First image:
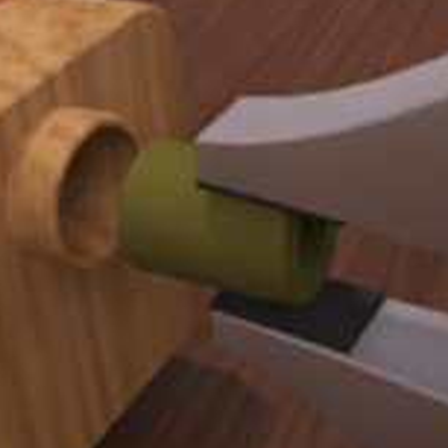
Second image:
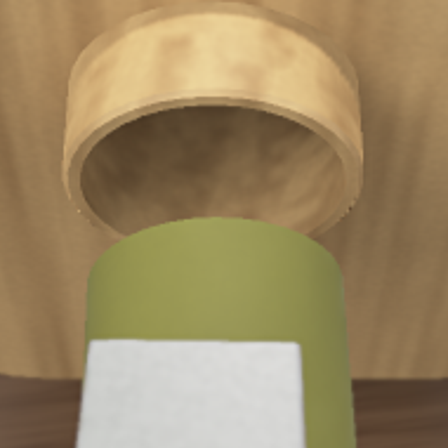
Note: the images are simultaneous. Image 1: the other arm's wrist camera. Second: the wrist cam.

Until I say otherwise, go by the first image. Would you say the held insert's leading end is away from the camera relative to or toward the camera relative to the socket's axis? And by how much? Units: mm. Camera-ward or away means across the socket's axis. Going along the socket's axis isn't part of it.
0.0 mm
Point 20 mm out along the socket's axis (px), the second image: (212, 429)
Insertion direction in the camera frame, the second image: [-0.01, -0.86, 0.52]
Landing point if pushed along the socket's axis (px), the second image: (215, 185)
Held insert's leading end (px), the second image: (215, 290)

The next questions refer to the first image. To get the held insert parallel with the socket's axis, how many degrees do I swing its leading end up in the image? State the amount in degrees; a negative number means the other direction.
2
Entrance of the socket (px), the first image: (101, 193)
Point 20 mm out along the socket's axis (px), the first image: (220, 222)
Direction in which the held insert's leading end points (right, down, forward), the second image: [-0.02, -0.84, 0.54]
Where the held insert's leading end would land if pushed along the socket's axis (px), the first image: (102, 191)
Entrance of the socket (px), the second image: (213, 186)
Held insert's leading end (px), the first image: (154, 204)

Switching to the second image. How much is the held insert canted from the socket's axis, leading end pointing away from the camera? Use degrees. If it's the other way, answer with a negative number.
2
